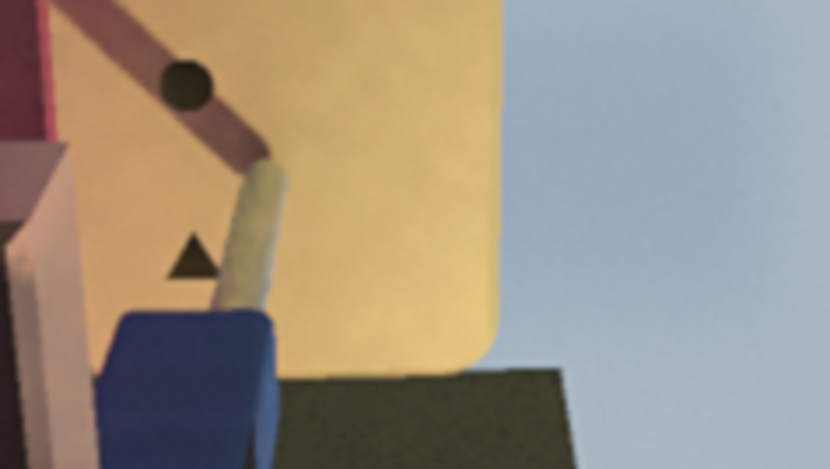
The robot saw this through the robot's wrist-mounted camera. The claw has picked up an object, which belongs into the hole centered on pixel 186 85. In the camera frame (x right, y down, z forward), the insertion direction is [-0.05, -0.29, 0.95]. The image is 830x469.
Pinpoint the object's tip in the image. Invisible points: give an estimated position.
[265, 179]
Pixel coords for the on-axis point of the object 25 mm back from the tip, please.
[241, 293]
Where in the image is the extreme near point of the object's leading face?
[270, 162]
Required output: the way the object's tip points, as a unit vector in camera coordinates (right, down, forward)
[-0.01, -0.37, 0.93]
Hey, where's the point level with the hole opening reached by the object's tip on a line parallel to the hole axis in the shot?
[266, 173]
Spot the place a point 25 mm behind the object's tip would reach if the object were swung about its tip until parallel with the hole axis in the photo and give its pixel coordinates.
[251, 271]
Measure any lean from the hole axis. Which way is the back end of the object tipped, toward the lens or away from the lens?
Away from the lens
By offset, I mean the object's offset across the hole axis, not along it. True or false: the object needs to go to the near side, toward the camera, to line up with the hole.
True
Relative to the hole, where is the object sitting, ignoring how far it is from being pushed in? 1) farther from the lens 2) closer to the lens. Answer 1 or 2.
1
